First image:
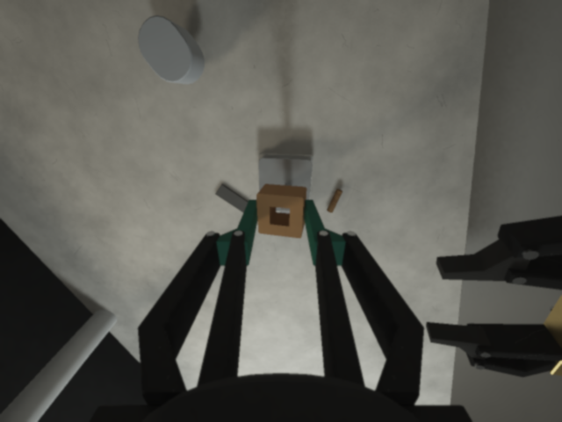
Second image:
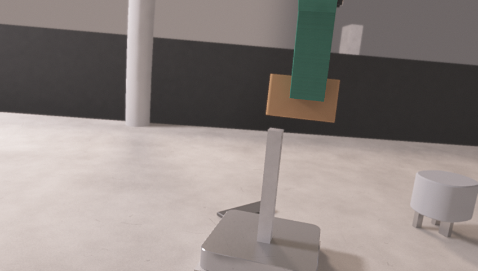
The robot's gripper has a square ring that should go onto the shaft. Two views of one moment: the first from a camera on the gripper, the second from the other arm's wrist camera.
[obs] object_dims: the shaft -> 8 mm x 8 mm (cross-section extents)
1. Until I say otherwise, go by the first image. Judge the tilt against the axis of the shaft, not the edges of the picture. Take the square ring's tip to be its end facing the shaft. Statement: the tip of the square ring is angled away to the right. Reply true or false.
true

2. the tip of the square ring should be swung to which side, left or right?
left

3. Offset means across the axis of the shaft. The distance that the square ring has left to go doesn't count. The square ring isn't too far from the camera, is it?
No, it isn't.

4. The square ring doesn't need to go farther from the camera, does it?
Yes, it does.
